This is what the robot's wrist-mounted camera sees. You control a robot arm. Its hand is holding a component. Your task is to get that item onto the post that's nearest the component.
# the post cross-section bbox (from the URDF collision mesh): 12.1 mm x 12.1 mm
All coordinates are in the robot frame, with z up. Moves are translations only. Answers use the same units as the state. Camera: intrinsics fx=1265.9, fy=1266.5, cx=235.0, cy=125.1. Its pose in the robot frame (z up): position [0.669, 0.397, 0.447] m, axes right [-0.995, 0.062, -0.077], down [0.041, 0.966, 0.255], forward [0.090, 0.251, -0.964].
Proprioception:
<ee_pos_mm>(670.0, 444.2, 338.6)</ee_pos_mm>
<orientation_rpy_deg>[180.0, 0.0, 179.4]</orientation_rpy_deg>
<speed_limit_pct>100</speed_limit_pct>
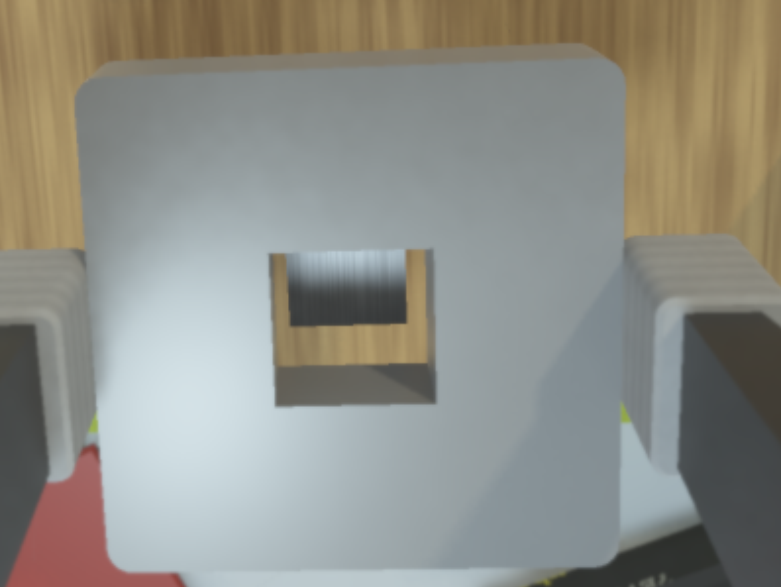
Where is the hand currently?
(670.0, 444.2, 338.6)

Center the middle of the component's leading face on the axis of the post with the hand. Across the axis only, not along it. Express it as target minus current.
(0.4, 0.7, 0.0)
